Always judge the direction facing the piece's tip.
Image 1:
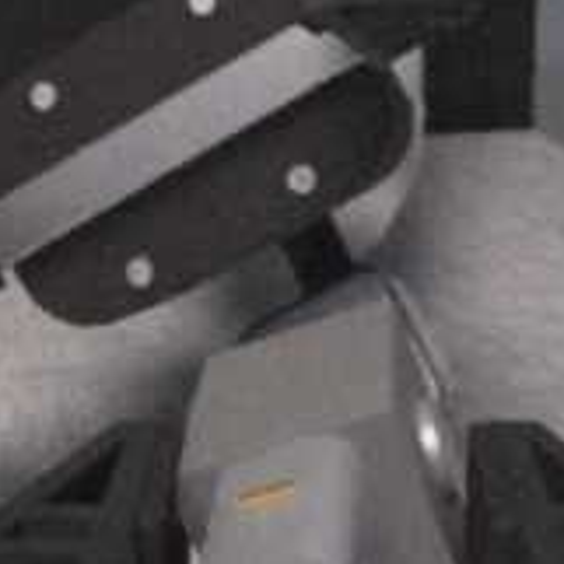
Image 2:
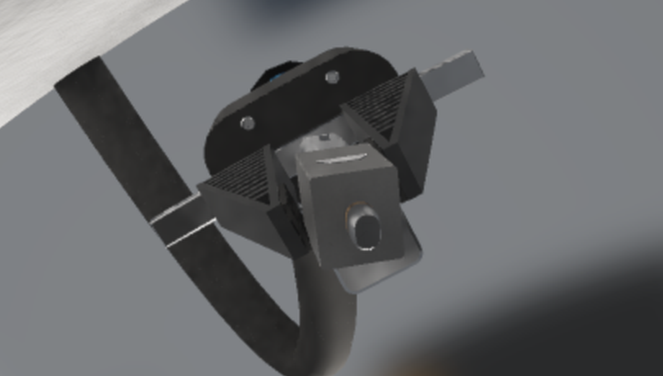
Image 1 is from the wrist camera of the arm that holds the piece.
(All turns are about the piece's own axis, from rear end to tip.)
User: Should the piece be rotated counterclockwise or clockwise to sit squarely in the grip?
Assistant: counterclockwise
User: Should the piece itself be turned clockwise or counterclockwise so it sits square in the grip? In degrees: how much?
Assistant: 21.0 degrees counterclockwise
